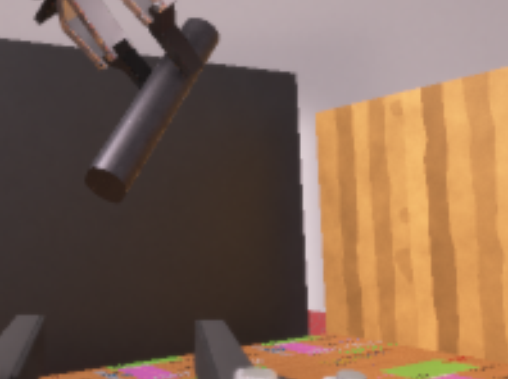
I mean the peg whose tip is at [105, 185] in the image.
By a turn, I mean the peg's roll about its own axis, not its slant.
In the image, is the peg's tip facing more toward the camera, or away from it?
toward
